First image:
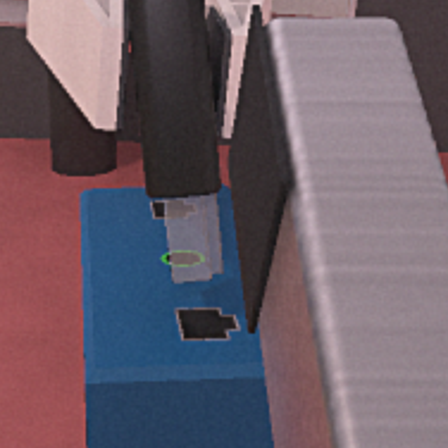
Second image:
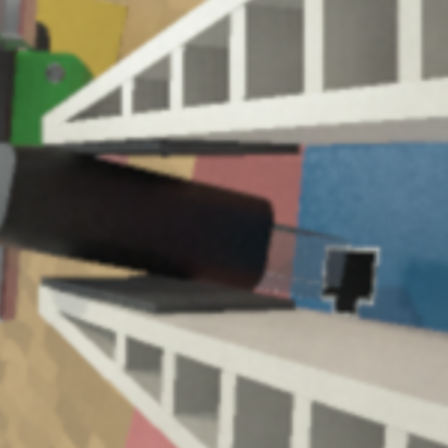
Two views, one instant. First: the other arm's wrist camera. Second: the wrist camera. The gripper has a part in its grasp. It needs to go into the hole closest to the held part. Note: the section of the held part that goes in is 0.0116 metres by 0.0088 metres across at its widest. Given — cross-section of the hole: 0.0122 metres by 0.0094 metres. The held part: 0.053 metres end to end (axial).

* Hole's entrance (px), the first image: (201, 323)
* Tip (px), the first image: (190, 272)
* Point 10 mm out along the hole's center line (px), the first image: (200, 269)
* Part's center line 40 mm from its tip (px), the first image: (168, 43)
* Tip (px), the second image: (317, 260)
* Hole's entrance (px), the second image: (349, 274)
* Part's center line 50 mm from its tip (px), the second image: (5, 192)
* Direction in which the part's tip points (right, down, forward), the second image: [0.88, 0.20, 0.43]
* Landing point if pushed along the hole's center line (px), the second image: (362, 265)
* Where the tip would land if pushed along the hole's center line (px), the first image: (191, 316)
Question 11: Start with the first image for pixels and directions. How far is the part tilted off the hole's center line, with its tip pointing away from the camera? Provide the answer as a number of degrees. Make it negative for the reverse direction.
-6
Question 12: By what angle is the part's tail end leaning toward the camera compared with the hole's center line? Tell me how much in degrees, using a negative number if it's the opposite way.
-6
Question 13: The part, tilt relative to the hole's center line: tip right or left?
Right
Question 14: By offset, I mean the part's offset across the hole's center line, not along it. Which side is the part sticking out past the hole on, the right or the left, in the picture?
left
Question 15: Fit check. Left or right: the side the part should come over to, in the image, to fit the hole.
Right
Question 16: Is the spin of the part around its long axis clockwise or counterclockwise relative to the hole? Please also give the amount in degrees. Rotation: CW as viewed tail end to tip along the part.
Clockwise, 2 deg
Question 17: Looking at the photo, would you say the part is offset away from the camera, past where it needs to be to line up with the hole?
Yes
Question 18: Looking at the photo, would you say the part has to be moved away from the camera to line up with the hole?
No
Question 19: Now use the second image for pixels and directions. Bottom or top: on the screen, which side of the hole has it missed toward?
top
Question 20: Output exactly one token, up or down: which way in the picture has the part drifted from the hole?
up
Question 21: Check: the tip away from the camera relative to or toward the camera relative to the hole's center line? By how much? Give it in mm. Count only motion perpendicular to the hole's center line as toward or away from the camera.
Toward, 3.1 mm
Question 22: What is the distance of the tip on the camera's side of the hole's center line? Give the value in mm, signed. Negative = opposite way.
3.1
